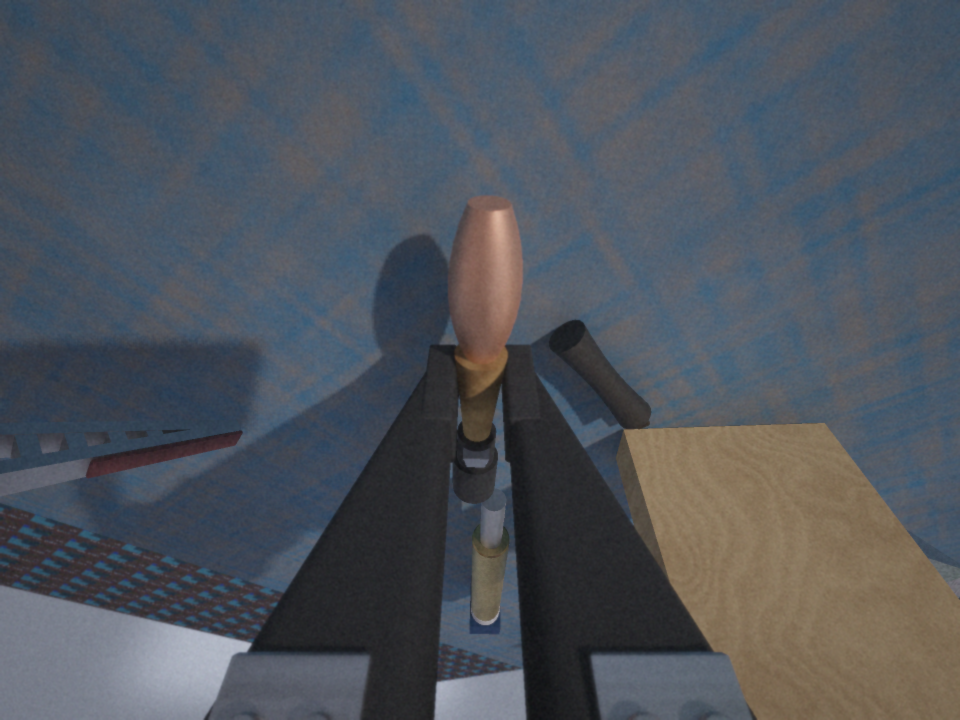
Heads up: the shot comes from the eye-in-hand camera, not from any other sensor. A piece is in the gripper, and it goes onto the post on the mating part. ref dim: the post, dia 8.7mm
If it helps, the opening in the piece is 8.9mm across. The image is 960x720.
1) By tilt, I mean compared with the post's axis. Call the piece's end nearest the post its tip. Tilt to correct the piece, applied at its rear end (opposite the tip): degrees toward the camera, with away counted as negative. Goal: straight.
1.8°
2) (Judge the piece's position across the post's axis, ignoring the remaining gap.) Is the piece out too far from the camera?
No
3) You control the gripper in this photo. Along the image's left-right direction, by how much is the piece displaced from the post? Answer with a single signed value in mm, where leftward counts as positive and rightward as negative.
+7.0 mm
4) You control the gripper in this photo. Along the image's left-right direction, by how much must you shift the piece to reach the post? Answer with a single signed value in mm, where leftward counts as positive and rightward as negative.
-7.0 mm
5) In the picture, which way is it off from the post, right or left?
left
